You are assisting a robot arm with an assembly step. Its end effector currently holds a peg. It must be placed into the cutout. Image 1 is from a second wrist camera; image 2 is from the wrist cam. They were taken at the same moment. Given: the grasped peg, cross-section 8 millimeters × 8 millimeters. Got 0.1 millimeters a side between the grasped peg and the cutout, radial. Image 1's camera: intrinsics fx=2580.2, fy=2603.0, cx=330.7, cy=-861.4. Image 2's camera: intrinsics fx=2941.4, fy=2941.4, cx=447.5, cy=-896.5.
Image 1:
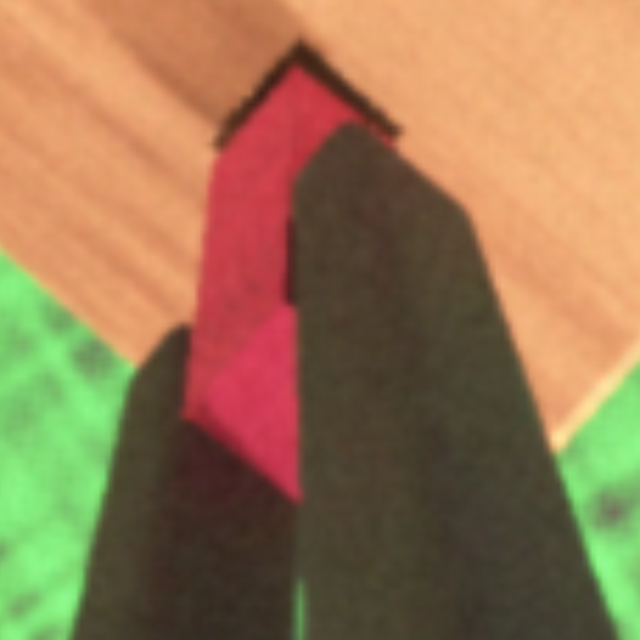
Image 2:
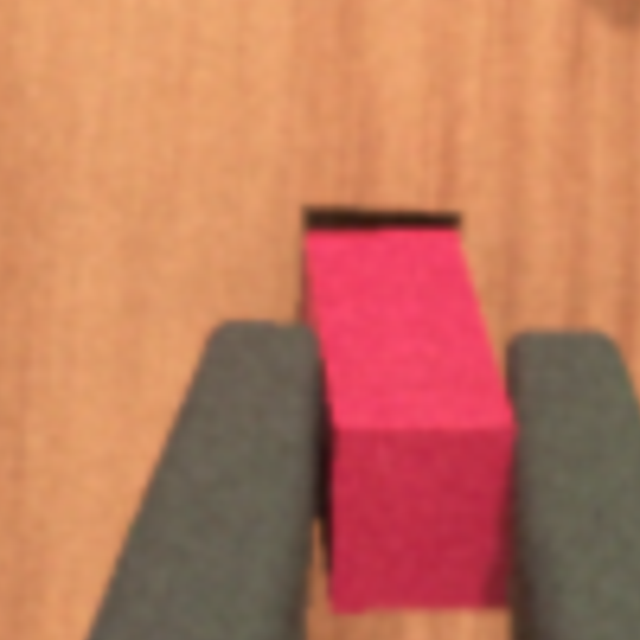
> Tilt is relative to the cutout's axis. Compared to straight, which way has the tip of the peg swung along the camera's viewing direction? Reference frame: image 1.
Toward the camera
